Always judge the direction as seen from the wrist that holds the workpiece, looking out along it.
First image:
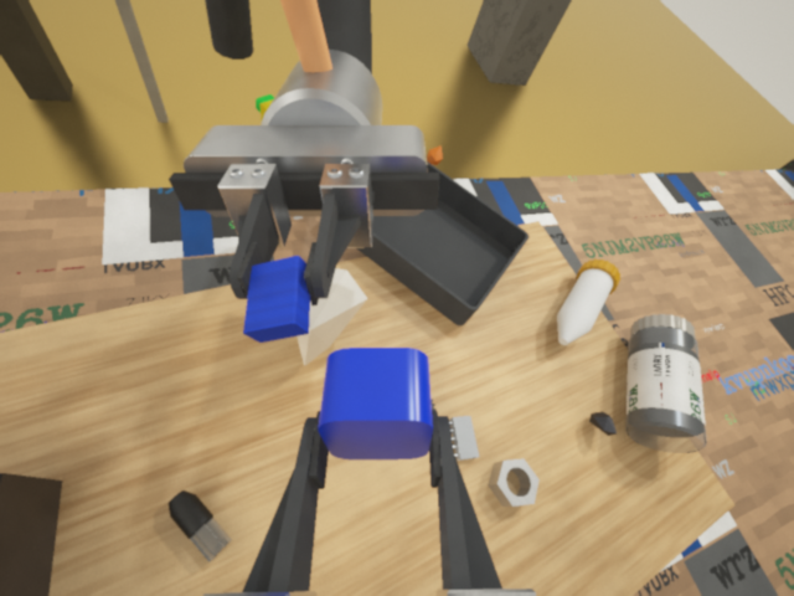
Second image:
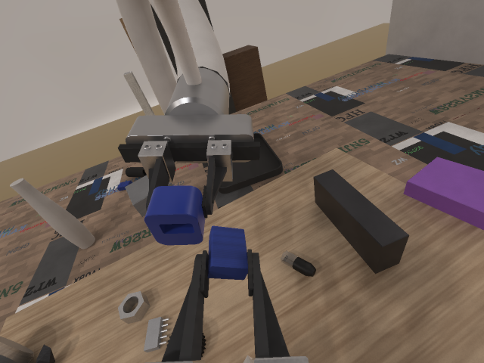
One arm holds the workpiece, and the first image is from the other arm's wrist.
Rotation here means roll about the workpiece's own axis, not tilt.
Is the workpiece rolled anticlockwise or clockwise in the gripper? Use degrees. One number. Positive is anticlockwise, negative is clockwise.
-16
